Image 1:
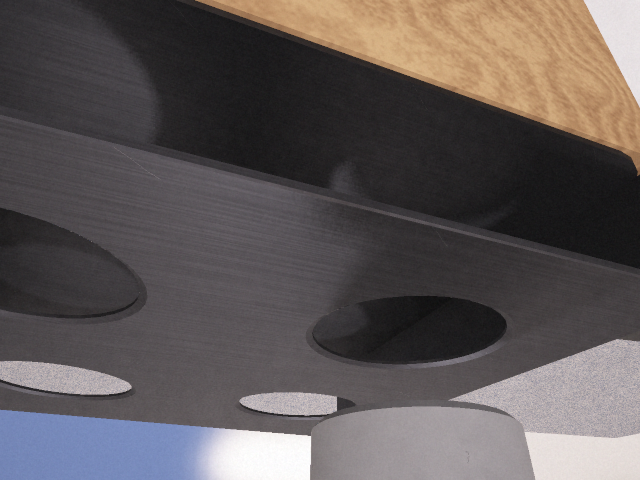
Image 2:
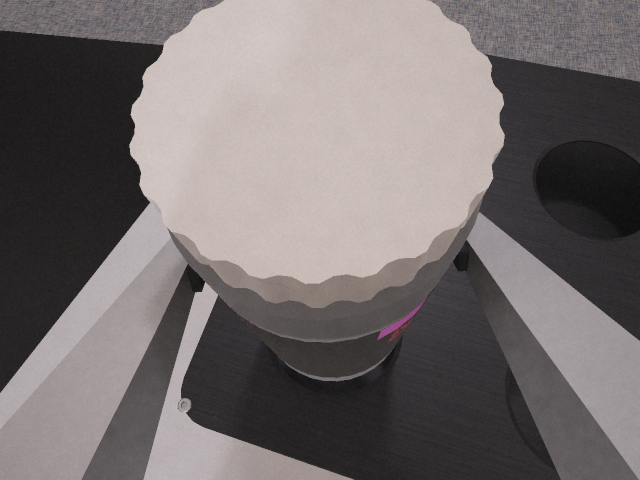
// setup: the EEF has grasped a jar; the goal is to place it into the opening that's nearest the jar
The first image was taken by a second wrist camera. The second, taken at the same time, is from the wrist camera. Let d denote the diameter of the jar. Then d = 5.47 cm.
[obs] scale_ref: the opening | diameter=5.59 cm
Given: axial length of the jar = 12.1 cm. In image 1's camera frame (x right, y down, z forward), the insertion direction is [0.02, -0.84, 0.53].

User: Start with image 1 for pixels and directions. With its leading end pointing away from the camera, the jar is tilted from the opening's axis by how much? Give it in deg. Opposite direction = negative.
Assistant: 3
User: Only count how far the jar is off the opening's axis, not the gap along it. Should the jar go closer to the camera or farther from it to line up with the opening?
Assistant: Closer
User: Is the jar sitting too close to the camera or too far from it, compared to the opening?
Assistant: Too far
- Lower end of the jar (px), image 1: (413, 426)
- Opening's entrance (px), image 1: (406, 339)
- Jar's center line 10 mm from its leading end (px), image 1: (416, 467)
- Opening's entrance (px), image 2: (333, 326)
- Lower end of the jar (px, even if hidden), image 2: (332, 308)
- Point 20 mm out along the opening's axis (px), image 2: (332, 314)
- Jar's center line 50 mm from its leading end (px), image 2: (328, 267)
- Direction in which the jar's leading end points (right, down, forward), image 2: [0.05, 0.38, 0.93]
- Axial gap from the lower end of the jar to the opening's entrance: 23.8 mm
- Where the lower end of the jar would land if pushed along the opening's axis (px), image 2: (333, 323)
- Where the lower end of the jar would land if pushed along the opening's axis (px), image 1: (405, 340)
